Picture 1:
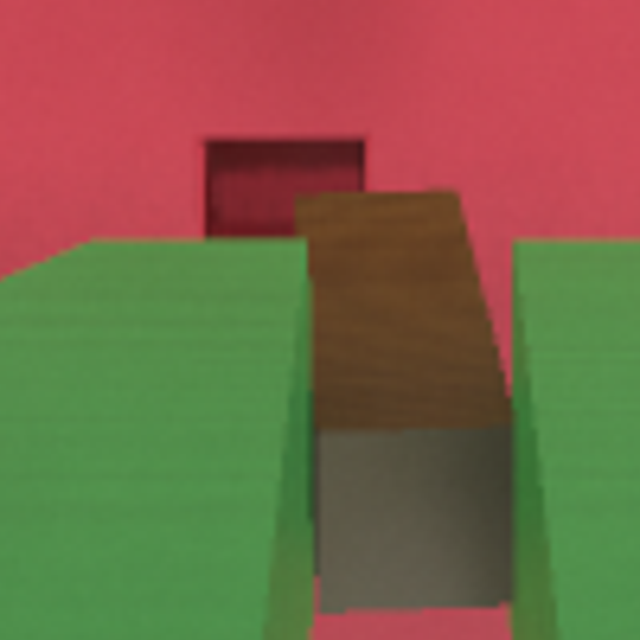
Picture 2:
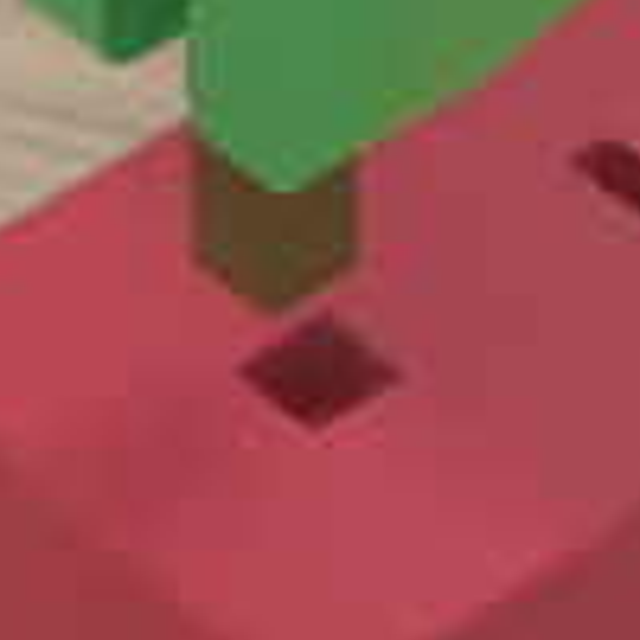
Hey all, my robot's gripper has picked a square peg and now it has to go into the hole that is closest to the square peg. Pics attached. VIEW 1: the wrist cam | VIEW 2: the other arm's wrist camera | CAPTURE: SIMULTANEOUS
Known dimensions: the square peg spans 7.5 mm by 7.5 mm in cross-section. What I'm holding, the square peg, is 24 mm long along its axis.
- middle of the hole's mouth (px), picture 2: [318, 370]

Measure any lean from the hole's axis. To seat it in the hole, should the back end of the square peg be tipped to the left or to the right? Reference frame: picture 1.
left

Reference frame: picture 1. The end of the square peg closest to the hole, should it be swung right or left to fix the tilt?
It should be swung right.
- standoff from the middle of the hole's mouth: 6.7 mm
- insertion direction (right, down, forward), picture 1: [-0.04, -0.29, 0.96]
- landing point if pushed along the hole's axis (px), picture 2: [273, 337]
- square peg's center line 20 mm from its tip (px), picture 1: [409, 471]

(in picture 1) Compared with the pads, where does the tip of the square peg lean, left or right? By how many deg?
left, 4 deg
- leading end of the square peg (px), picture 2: [275, 264]
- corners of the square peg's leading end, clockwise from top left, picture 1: [293, 194], [457, 189], [457, 340], [295, 346]
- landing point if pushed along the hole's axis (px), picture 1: [373, 213]
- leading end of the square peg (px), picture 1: [376, 268]

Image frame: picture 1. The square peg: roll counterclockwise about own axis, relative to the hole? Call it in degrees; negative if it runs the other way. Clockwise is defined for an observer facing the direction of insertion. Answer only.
0
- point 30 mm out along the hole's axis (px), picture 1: [274, 517]
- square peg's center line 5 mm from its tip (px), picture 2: [274, 206]
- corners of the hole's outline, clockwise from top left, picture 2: [233, 367], [323, 313], [403, 373], [313, 429]
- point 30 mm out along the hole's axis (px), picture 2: [331, 20]
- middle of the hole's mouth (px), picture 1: [284, 215]

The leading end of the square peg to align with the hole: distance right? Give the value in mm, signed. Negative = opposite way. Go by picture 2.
2.9

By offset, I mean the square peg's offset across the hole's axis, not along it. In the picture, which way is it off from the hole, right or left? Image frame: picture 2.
left
